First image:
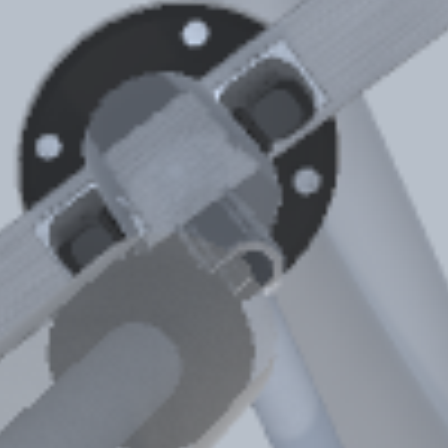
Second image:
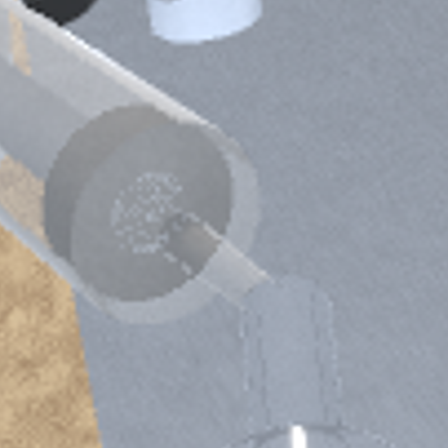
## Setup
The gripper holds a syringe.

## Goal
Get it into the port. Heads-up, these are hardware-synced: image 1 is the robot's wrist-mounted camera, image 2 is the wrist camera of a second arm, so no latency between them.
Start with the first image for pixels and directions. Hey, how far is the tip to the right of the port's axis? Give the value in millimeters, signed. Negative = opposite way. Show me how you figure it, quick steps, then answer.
Tip at (234, 272), port at (250, 272)
Gap along the axis ≈ 3.0 mm
Pushed straight in, it lands at (227, 262)
Its miss has a component of 23.6 px left
Scale that way ≈ 8.32 px/mm
Offset = 23.6 / 8.32 = 2.8 mm
So: -2.8
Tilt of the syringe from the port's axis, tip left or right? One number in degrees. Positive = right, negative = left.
33
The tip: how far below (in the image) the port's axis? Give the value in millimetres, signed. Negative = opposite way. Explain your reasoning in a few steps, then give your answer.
Tip at (234, 272), port at (250, 272)
Gap along the axis ≈ 3.0 mm
Pushed straight in, it lands at (227, 262)
Its miss has a component of 9.6 px toward the top of the picture
Scale that way ≈ 7.92 px/mm
Offset = 9.6 / 7.92 = 1.2 mm
So: -1.2
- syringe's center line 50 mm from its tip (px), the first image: (72, 429)
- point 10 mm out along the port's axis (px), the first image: (273, 304)
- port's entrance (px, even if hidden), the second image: (284, 303)
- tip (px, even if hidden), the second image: (266, 300)
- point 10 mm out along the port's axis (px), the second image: (277, 230)
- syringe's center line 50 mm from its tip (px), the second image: (55, 142)
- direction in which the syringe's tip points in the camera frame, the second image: [0.42, 0.48, -0.77]
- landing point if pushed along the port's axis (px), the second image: (268, 322)
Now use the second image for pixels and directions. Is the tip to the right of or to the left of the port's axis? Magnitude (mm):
left, 1.8 mm
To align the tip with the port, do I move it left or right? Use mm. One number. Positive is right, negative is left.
1.8
